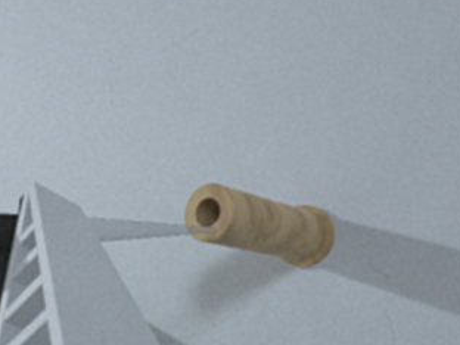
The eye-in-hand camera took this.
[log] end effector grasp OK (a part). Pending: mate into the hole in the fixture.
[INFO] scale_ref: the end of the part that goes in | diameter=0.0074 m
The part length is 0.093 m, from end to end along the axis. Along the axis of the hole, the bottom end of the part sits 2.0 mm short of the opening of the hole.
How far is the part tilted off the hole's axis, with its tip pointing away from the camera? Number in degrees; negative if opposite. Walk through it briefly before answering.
Tip at (215, 230)
50 mm back along its center line: (68, 229)
If it were straight, that would be at (88, 201)
The difference has a component of 15.6 px farther from the camera
At about 2.74 px/mm, that's 15.6 / 2.74 = 5.7 mm
Its back end leans asin(5.7 / 50) = 7° that way, so its tip points closer to the camera
Answer: -7
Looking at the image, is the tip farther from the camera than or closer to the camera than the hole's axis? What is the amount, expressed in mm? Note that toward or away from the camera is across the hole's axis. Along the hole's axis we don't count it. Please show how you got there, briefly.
Tip at (215, 230), hole at (207, 212)
Gap along the axis ≈ 2.0 mm
Pushed straight in, it lands at (220, 231)
Its miss has a component of 16.7 px closer to the camera
Scale that way ≈ 2.84 px/mm
Offset = 16.7 / 2.84 = 5.9 mm
Answer: 5.9 mm closer
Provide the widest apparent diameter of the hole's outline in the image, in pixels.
30
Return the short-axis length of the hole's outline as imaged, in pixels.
24
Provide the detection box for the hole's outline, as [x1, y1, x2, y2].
[195, 197, 220, 227]
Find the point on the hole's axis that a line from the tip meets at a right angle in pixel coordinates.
(203, 211)
